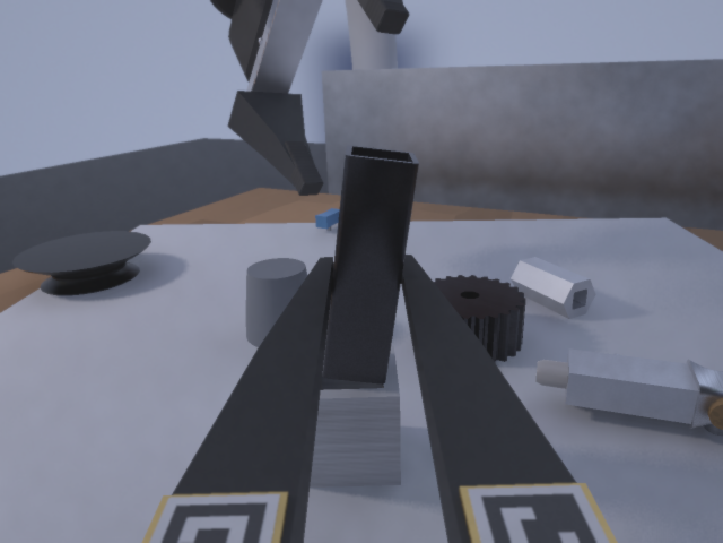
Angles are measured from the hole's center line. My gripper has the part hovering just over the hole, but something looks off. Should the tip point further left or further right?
Further right.
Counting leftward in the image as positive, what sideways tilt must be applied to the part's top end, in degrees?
9°
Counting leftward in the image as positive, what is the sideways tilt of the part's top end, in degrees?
-9°
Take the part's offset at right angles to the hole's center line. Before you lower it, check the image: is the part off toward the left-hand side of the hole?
No
